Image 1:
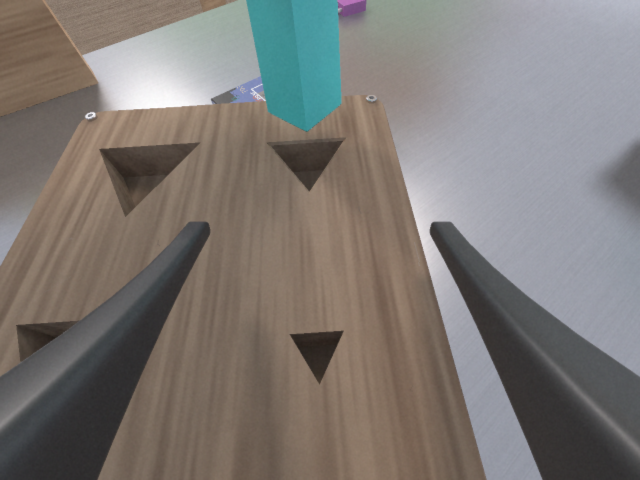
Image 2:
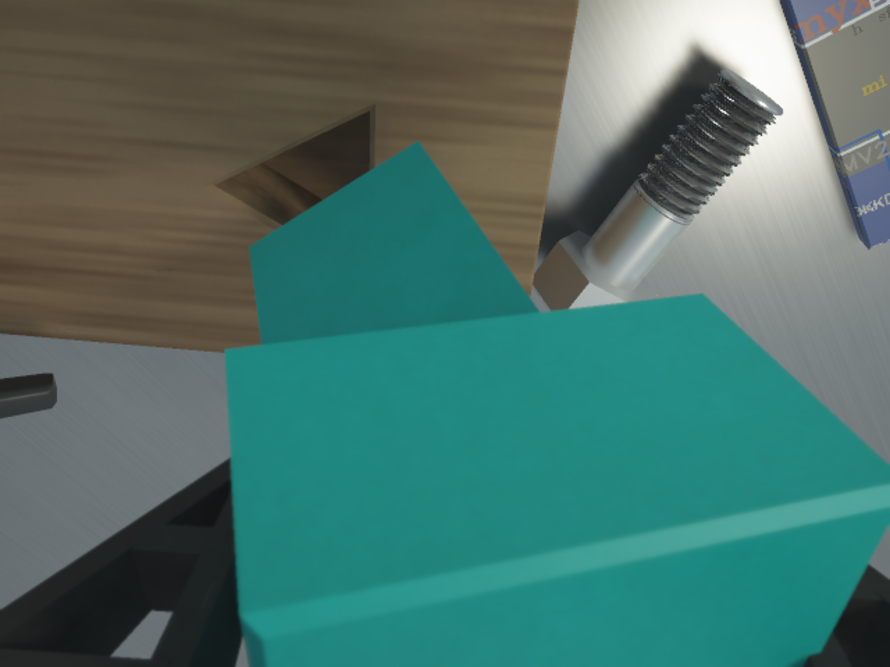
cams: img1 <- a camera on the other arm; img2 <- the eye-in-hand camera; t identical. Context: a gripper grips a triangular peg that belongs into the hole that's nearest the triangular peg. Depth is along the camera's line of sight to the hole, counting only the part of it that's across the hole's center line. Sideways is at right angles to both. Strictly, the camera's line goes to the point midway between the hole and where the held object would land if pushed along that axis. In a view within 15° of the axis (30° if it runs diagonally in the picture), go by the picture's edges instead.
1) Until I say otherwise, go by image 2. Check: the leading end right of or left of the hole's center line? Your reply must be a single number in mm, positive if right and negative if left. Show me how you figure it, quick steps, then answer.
Leading end at [361, 233], hole at [316, 196]
Gap along the axis ≈ 11.7 mm
Pushed straight in, it lands at [370, 203]
Its miss has a component of 52.7 px right
Scale that way ≈ 5.66 px/mm
Offset = 52.7 / 5.66 = 9.3 mm
Answer: 9.3
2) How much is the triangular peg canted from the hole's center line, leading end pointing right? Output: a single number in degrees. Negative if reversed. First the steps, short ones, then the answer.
Leading end at [361, 233]
50 mm back along its center line: [439, 425]
If it were straight, that would be at [299, 442]
The difference has a component of 123.1 px right
At about 8.75 px/mm, that's 123.1 / 8.75 = 14.1 mm
Its tail end leans asin(14.1 / 50) = 16° that way, so its leading end points left
Answer: -16
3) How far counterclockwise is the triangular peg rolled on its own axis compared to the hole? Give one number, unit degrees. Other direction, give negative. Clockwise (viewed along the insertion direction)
2
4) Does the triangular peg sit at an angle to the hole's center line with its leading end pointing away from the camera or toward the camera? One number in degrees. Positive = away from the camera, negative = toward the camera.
8
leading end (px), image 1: [305, 117]
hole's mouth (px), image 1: [307, 156]
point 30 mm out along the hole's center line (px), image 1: [301, 89]
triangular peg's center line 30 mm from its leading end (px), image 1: [295, 28]
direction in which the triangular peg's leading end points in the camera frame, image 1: [0.09, 0.76, 0.65]
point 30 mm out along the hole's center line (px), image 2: [278, 284]
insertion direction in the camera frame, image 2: [0.05, -0.58, 0.81]
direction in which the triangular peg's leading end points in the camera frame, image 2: [-0.27, -0.54, 0.80]
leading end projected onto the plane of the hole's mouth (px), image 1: [307, 140]
